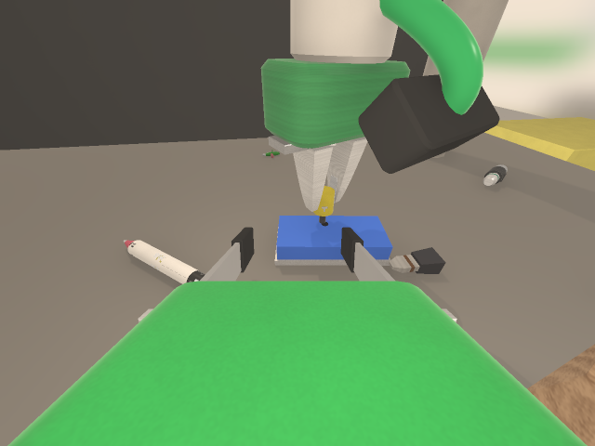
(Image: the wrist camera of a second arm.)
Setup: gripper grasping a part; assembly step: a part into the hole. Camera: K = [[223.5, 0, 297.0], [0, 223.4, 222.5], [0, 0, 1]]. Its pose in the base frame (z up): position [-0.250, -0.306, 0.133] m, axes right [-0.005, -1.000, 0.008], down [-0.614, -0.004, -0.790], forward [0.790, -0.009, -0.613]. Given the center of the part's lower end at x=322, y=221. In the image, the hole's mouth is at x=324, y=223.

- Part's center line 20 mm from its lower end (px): x=323, y=203
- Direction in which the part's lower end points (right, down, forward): [0.02, 0.80, 0.60]
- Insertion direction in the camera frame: [-0.01, 0.79, 0.61]
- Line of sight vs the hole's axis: 52°
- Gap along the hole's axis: 0.2 mm
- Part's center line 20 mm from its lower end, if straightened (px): x=323, y=204
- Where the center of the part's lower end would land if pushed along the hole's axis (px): x=322, y=221
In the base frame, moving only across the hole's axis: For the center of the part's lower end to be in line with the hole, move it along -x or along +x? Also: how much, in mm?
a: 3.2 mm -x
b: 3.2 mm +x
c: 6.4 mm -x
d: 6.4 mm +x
a
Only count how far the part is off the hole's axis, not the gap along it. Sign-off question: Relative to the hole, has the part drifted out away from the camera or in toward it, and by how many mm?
Out away from the camera, 2.8 mm
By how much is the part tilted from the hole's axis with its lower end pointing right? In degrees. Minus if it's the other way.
+2
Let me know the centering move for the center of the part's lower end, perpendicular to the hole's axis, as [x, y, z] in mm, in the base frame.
[-3.2, -2.2, 0.0]
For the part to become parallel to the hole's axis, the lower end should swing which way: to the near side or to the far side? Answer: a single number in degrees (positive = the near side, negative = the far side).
-1
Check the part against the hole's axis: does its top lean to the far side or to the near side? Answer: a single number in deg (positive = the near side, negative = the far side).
-1
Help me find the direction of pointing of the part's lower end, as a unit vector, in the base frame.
[-0.02, -0.02, -1.00]
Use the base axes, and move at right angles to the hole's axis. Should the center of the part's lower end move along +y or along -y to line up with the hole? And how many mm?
2.2 mm -y
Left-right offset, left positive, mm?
2.6 mm
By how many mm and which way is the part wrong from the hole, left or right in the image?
2.6 mm left
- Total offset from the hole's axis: 3.8 mm
